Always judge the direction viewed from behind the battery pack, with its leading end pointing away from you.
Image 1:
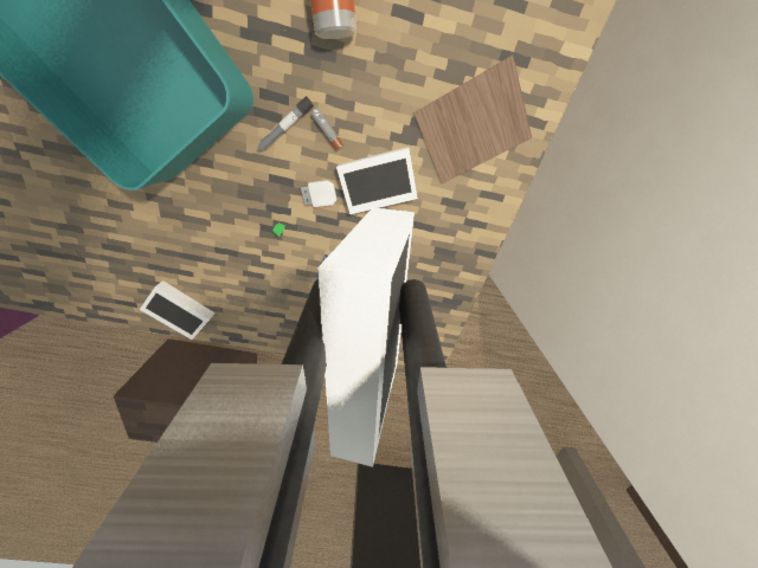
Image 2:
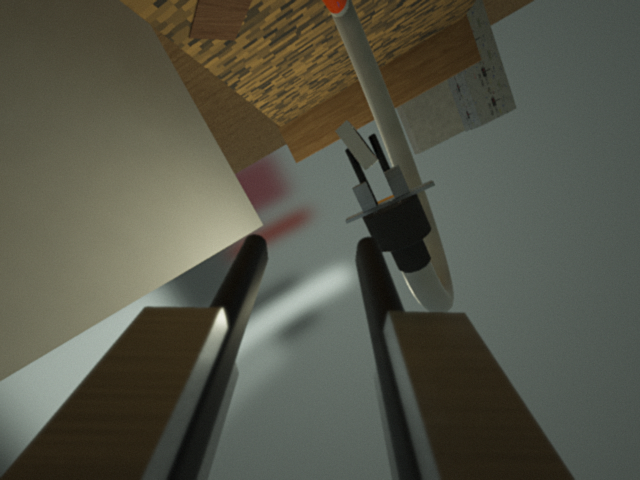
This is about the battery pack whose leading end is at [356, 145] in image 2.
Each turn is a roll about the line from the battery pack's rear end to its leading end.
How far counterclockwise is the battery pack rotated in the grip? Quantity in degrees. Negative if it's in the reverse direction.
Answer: -12
